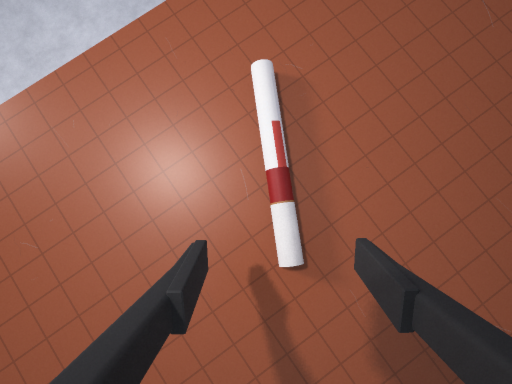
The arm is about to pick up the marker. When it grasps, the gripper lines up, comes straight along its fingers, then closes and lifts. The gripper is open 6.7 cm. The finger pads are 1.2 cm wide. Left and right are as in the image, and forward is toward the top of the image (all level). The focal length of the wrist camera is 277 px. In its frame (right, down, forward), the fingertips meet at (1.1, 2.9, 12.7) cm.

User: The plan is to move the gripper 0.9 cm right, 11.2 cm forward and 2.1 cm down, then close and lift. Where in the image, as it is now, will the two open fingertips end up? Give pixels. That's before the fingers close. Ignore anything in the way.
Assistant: (234, 56) and (348, 54)

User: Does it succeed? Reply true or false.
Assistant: false

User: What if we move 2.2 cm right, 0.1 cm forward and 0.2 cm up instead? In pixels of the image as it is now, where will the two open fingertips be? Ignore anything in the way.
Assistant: (255, 253) and (404, 251)

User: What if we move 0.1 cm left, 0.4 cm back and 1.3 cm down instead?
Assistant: (210, 260) and (344, 258)

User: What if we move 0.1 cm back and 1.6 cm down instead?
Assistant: (213, 254) and (344, 252)

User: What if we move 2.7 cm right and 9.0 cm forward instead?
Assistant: (265, 71) and (400, 69)
